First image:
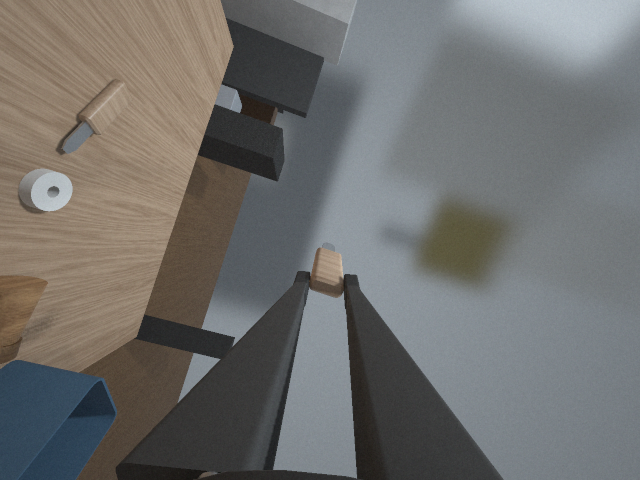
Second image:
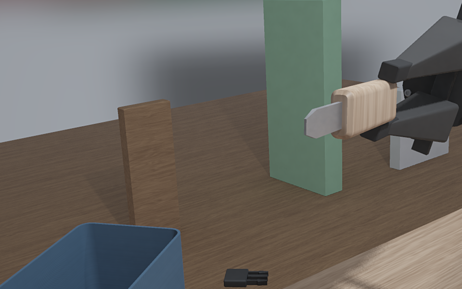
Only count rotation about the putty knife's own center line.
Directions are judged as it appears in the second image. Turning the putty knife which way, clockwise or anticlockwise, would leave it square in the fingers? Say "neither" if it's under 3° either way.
Clockwise
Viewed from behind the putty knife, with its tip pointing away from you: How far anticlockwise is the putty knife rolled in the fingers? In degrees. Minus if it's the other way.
-16
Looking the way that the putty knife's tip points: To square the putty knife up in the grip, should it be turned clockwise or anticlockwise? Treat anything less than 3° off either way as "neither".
Anticlockwise
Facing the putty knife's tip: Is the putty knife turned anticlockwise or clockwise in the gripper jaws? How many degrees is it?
16° anticlockwise
